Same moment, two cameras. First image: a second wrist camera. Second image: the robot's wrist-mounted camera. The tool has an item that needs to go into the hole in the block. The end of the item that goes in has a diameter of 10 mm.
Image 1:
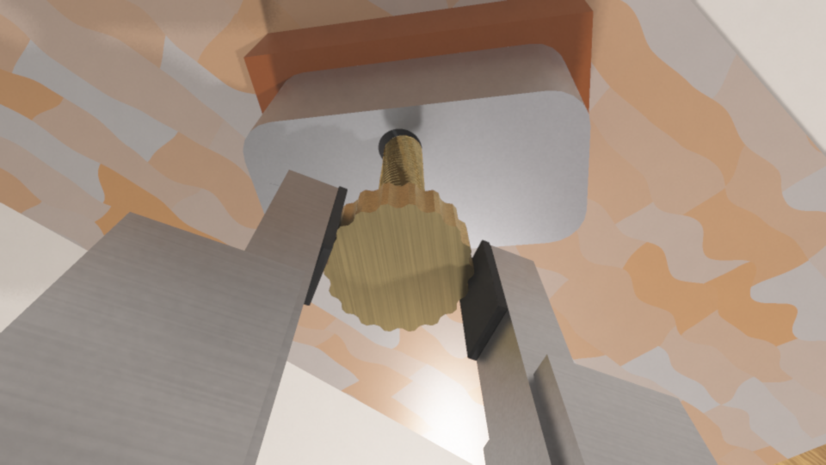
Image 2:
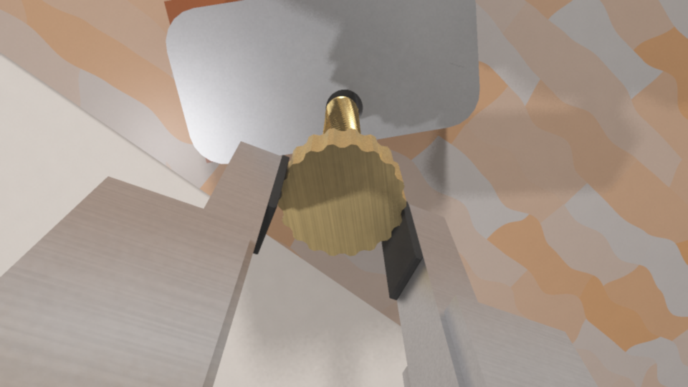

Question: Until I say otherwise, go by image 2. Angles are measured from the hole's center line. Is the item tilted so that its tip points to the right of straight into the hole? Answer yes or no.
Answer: yes
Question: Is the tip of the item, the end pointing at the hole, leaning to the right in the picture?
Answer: Yes
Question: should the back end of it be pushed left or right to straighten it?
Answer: right
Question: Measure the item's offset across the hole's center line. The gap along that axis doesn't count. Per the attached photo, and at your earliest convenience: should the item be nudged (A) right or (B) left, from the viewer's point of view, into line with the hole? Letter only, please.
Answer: A
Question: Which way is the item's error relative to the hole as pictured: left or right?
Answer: Left
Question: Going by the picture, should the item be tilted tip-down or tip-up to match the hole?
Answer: tip-down
